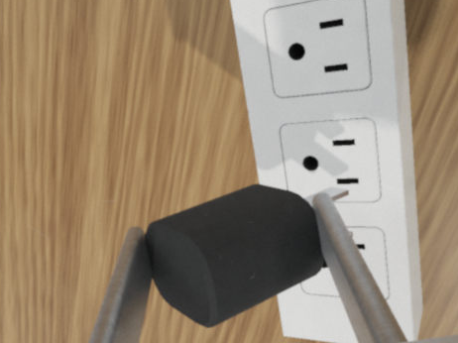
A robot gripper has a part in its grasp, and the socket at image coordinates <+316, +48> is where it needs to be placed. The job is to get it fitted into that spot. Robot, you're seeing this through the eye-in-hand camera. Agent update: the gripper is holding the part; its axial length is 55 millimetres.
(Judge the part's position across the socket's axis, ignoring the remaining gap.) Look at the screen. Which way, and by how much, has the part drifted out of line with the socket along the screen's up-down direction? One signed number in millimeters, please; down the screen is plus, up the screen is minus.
+43.0 mm
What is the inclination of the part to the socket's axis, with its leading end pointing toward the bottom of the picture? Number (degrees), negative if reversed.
-4
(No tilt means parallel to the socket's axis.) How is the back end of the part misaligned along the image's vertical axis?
Tilted down
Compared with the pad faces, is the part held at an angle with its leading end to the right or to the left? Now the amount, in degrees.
right, 54 degrees
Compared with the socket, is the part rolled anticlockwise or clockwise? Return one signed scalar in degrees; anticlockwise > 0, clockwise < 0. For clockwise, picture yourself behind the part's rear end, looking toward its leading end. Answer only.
1
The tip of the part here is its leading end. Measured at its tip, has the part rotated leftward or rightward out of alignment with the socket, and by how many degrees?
Rightward, 30°
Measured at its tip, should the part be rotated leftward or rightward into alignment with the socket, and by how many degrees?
Leftward, 30°
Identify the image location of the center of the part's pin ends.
(330, 207)
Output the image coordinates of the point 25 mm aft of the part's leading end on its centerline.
(265, 235)
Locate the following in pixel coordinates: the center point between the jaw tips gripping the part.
(230, 234)
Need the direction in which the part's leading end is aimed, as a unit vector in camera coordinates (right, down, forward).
[0.84, -0.29, 0.45]
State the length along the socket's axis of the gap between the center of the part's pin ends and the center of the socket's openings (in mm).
14.8 mm
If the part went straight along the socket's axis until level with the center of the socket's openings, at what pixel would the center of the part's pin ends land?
(340, 189)
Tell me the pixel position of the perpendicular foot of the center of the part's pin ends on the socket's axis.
(302, 57)
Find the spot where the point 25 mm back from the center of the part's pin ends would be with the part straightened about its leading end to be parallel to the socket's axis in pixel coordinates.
(307, 246)
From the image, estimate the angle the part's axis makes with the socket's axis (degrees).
30 degrees
